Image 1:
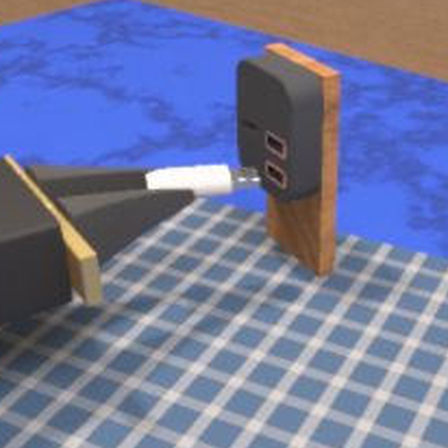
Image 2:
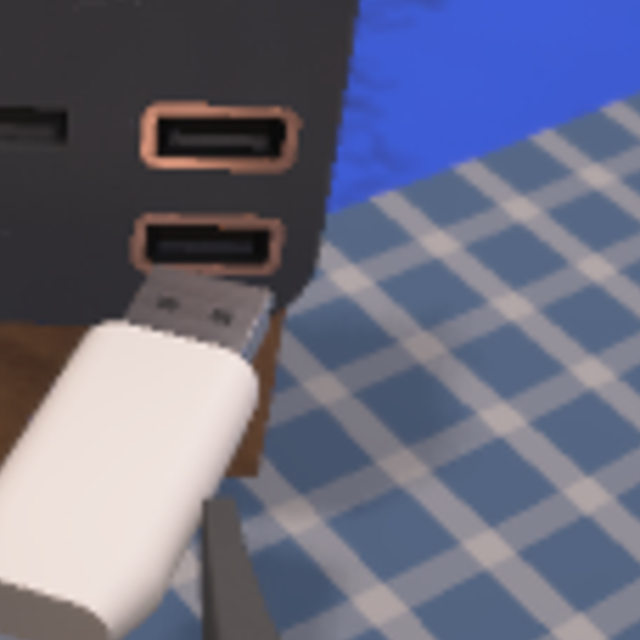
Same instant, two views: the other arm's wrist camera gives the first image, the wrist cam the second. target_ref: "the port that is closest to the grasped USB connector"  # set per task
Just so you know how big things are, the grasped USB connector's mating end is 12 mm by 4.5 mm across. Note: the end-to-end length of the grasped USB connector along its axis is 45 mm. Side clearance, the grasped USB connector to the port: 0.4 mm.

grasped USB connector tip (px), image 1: (257, 177)
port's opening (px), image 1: (276, 174)
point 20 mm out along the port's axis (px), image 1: (234, 186)
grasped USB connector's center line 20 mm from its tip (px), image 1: (208, 181)
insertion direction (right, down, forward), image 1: [0.84, -0.26, 0.48]
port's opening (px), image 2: (207, 245)
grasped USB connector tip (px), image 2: (212, 293)
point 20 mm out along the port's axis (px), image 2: (216, 379)
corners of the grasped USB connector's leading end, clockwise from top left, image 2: (154, 261), (273, 289), (269, 325), (152, 296)
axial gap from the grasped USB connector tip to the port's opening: 8.9 mm
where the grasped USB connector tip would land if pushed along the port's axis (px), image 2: (208, 236)
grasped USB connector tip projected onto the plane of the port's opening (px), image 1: (275, 172)
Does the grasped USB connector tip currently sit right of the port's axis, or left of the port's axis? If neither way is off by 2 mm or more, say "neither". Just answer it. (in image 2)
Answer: neither
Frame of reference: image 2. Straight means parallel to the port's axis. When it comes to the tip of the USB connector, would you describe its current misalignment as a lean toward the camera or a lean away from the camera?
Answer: Away
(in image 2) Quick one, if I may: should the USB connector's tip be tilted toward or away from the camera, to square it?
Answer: Toward
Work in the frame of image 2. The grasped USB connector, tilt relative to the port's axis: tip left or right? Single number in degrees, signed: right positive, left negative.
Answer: 20
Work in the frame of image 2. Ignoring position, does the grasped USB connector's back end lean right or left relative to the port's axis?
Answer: left
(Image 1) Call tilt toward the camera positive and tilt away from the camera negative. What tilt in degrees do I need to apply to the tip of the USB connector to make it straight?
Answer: -18°
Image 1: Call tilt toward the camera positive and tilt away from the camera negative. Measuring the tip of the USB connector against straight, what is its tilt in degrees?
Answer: +18°
